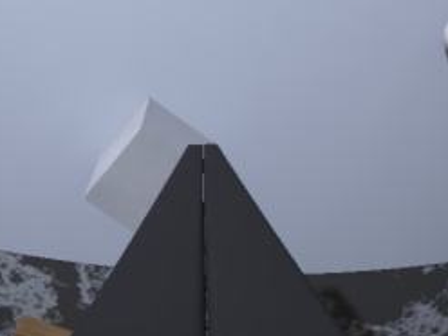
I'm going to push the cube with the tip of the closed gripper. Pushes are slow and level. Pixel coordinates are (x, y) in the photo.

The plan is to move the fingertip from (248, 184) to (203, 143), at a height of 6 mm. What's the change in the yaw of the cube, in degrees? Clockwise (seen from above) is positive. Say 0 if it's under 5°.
-27
